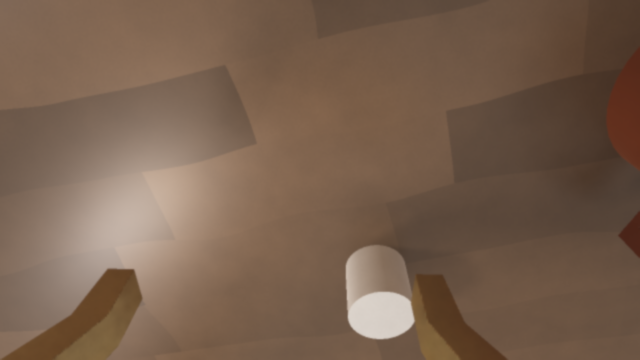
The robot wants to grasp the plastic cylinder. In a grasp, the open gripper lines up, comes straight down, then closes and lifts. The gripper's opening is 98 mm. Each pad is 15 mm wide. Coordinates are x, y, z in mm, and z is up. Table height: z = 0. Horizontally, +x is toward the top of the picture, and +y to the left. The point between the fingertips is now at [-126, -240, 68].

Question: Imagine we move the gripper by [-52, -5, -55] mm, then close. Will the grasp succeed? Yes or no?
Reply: No

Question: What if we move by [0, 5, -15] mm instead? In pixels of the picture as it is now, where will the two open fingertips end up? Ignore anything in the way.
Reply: [140, 255] and [392, 260]

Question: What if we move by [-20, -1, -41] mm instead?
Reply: [185, 253] and [396, 257]
